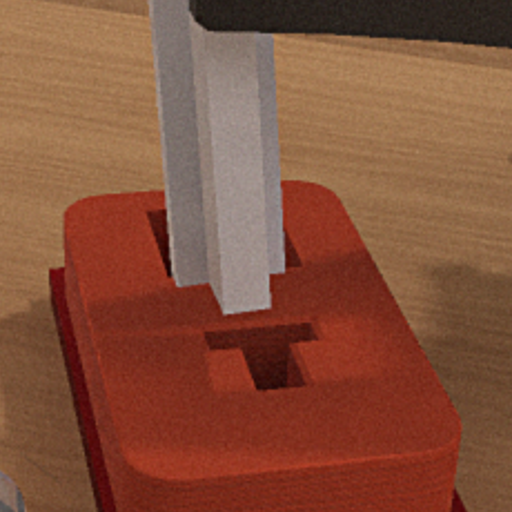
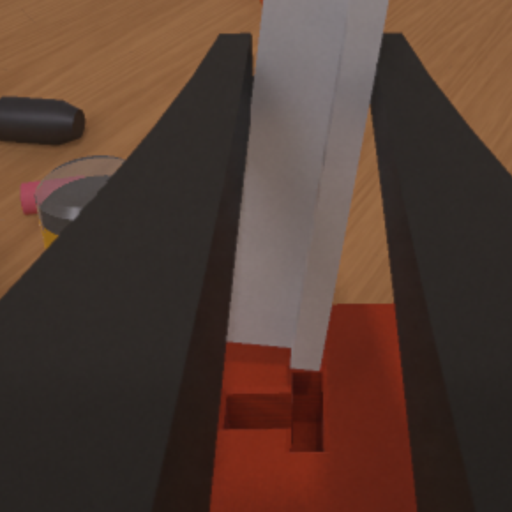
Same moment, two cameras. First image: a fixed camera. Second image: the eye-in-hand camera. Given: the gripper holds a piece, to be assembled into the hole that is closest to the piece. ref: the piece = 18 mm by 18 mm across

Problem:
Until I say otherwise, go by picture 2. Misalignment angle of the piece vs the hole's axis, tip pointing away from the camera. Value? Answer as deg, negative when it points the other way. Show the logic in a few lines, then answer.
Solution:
If it were straight, the piece would be seen about 45° from end-on
It's seen about 49° from end-on
Its top leans 49 - 45 = 4° farther from the camera, so its tip points closer to the camera
Answer: -4
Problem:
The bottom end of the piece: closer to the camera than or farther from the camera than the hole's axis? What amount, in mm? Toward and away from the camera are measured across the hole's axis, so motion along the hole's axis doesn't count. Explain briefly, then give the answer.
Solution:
Picture 2: tip at [272, 332], hole at [274, 407]
Picture 1: tip at [236, 288], hole at [269, 353]
Let g be the gap along the axis, d the offset away from picture 2's camera, and s the offset to the right in picture 2
s ≈ 0.2 mm
In picture 2 it looks 13.4 mm out along the axis: 0.65 g + 0.76 d = 13.4
In picture 1 it looks 10.1 mm out along the axis: 0.83 g - 0.17 d + 0.53 s = 10.1
Solving: g = 13.3 mm, d = 6.2 mm
Answer: Farther, 6.2 mm
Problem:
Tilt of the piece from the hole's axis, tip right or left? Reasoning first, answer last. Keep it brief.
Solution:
Tip at [272, 332]
50 mm back along its center line: [307, 95]
If it were straight, that would be at [263, 101]
The difference has a component of 45.2 px right
At about 6.17 px/mm, that's 45.2 / 6.17 = 7.3 mm
Its top leans asin(7.3 / 50) = 8° that way, so its tip points left
Answer: Left
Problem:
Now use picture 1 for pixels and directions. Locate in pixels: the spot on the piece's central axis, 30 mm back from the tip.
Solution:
[224, 109]
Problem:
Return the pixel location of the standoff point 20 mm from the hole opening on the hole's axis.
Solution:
[275, 248]
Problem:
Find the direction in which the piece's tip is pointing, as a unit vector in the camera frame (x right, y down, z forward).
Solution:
[0.07, 0.88, 0.46]
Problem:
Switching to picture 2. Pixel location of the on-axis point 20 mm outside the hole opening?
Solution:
[271, 329]
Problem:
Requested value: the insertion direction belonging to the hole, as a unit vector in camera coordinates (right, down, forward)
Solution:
[0.00, 0.88, 0.48]
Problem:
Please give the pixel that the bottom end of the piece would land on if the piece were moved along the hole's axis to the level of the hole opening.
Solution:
[273, 381]
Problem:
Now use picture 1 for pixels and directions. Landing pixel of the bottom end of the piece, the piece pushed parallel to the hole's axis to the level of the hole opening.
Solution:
[233, 357]
